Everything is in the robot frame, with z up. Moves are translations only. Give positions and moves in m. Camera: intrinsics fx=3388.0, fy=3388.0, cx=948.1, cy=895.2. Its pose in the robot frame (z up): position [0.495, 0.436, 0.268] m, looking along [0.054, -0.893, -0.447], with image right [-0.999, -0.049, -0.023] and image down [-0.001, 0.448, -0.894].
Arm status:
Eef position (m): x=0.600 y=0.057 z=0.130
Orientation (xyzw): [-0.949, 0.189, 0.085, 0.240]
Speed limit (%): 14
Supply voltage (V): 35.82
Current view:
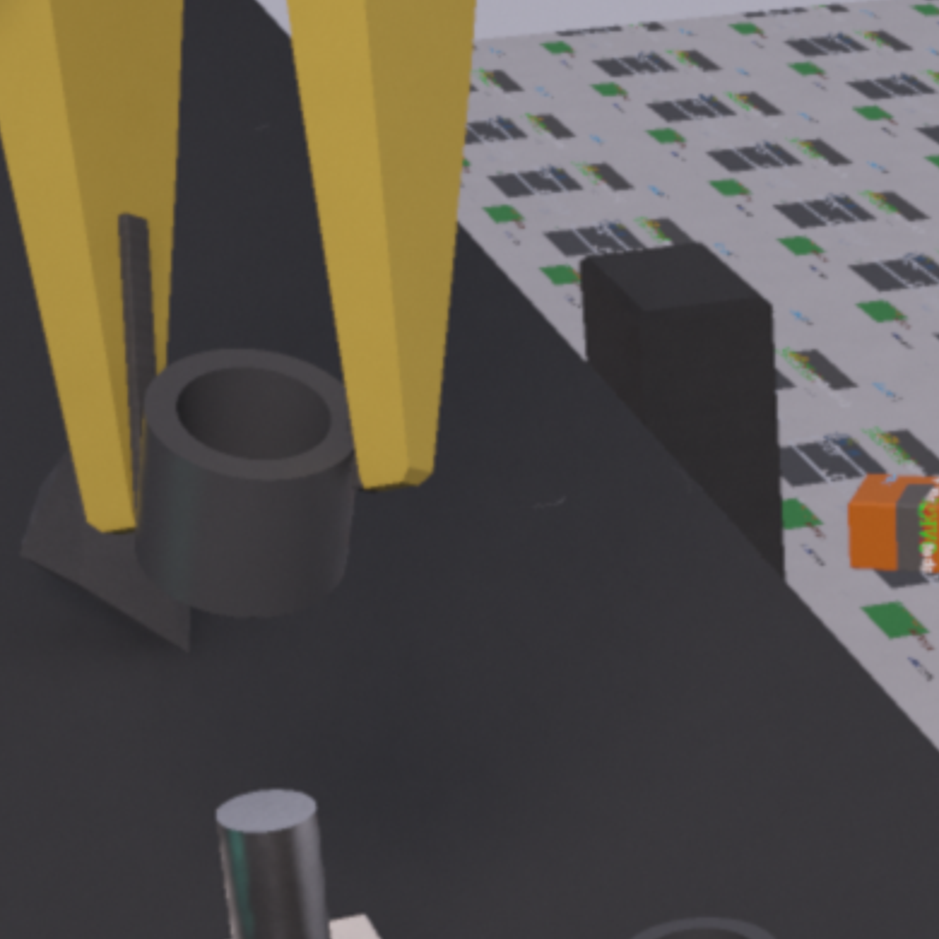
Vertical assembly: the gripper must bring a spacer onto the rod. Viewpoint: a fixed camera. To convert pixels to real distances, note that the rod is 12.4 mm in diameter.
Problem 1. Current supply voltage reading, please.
35.82 V
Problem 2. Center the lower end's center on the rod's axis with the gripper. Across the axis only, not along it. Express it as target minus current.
x=0.001 y=0.000 z=0.000
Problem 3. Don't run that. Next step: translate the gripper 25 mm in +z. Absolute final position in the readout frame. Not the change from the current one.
x=0.600 y=0.057 z=0.155
